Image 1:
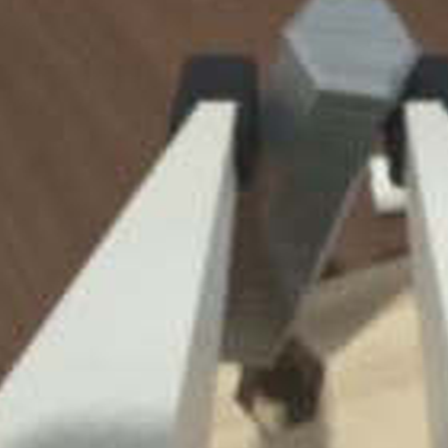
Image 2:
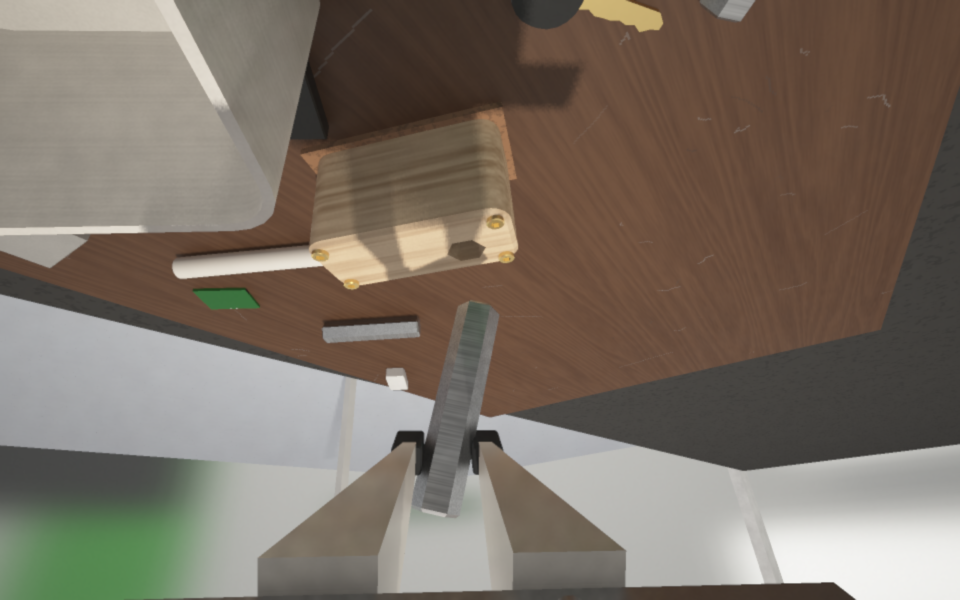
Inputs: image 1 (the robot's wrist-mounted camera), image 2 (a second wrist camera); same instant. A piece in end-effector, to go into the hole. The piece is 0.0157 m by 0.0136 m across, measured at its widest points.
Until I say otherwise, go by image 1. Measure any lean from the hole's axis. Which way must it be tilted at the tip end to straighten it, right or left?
right

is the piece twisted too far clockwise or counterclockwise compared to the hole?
clockwise

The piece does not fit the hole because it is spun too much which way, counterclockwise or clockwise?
clockwise
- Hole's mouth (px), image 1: (280, 382)
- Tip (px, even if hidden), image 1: (245, 319)
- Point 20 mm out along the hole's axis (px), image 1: (270, 332)
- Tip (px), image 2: (479, 307)
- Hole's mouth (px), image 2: (466, 250)
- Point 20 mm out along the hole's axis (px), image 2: (469, 296)
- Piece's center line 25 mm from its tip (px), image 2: (465, 372)
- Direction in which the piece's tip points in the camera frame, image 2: [0.20, -0.89, 0.40]
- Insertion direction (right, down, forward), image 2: [-0.07, -0.90, 0.43]
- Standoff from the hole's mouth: 25.0 mm
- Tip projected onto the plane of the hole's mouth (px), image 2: (474, 250)
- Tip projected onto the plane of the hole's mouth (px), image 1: (260, 383)

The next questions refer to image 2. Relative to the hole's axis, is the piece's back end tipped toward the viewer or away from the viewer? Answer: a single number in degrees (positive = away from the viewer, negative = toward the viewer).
0.7
